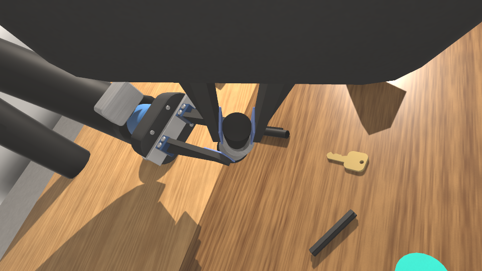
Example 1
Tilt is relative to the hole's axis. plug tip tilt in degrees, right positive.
7

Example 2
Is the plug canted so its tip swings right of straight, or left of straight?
Right

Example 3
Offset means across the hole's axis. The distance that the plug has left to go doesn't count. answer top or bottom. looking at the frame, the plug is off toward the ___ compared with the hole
bottom

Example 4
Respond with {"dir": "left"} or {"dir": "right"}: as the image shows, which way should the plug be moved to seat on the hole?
{"dir": "right"}

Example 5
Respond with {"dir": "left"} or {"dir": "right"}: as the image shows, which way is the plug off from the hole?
{"dir": "left"}

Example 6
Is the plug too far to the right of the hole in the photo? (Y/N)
N

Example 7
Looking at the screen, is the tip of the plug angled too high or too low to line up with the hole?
Too low

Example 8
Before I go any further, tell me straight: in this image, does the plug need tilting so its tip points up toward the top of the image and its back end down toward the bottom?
Yes

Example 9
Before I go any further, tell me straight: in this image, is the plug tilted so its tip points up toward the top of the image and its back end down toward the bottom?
No
